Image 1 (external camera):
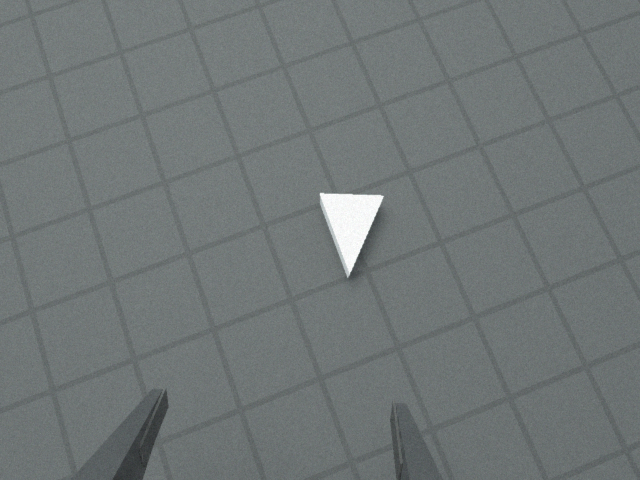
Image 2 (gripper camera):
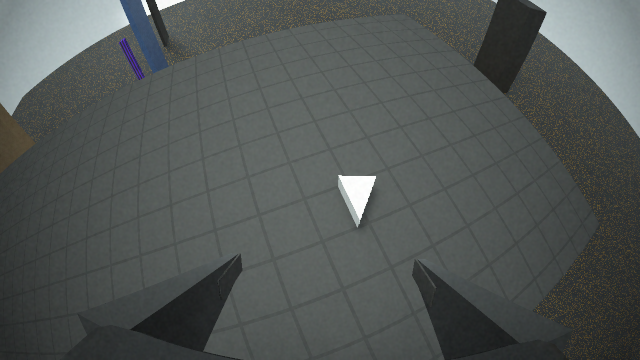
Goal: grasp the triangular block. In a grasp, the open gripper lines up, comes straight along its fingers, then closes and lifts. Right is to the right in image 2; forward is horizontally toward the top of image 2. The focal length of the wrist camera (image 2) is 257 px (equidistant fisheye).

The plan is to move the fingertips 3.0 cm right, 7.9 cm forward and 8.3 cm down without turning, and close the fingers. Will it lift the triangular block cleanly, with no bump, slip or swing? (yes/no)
no
